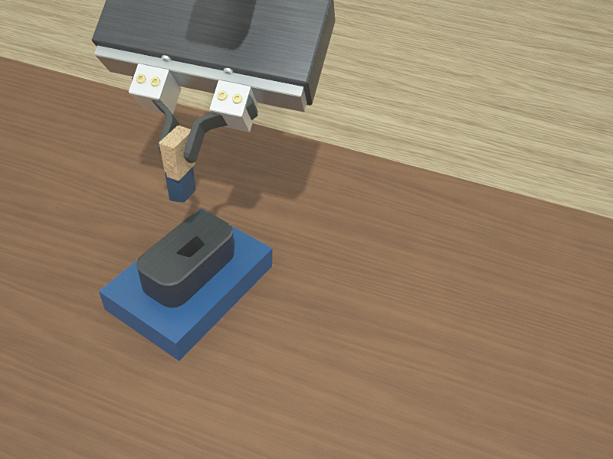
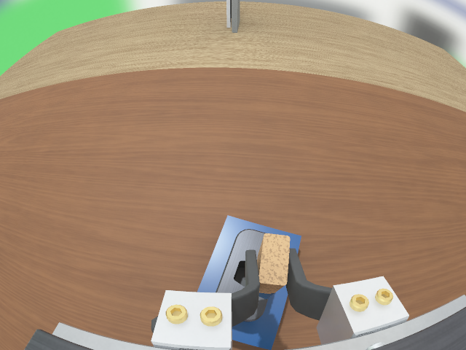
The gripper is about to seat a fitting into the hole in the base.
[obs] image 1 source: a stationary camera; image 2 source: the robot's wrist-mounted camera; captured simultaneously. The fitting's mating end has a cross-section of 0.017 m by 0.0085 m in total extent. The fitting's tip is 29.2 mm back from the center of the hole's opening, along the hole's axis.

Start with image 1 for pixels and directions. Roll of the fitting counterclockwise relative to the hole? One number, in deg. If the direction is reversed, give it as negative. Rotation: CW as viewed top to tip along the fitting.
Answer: 9

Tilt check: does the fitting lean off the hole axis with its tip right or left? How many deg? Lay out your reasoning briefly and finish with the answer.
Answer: Tip at [184, 193]
30 mm back along its center line: [177, 150]
If it were straight, that would be at [178, 150]
The difference has a component of 0.7 px left
At about 1.98 px/mm, that's 0.7 / 1.98 = 0.4 mm
Its top leans asin(0.4 / 30) = 1° that way, so its tip points right
=> 1 deg right

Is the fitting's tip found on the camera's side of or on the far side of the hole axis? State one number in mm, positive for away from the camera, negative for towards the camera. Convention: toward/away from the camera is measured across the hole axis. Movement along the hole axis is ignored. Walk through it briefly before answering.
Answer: Image 1: tip at [184, 193], hole at [191, 247]
Image 2: tip at [261, 281], hole at [243, 271]
Let g be the gap along the axis, d the offset away from image 1's camera, and s the offset to the right in image 1
s ≈ -0.6 mm
In image 1 it looks 30.0 mm out along the axis: 0.68 g + 0.73 d = 30.0
In image 2 it looks -3.5 mm out along the axis: 0.23 g - 0.77 d - 0.6 s = -3.5
Solving: g = 29.3 mm, d = 13.8 mm
=> 13.8
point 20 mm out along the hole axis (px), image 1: [188, 223]
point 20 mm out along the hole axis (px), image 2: [244, 263]
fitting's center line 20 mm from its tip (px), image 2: [266, 272]
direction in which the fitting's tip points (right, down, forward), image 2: [-0.01, 0.61, 0.79]
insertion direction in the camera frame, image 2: [0.01, 0.60, 0.80]
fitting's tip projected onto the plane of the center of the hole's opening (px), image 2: [255, 290]
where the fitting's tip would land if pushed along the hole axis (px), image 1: [188, 230]
